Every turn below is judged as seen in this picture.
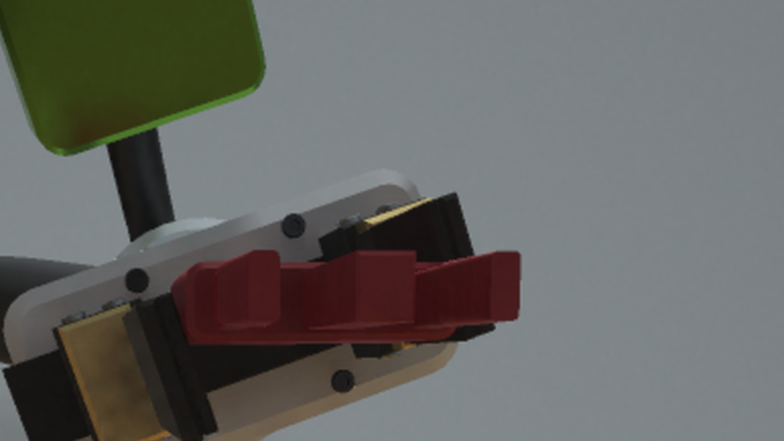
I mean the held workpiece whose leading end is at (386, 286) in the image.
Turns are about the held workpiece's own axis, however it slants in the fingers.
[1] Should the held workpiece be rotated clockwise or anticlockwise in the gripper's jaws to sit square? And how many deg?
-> Anticlockwise, 19 deg
